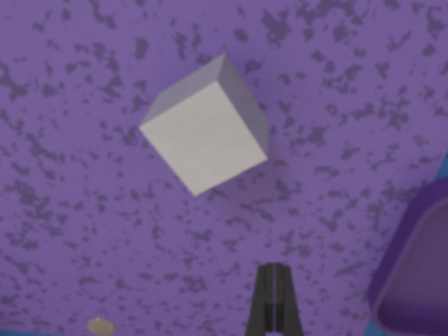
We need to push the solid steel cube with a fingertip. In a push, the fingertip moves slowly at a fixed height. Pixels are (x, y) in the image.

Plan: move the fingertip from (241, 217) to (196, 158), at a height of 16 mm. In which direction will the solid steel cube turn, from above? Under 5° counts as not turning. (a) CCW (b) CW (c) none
b
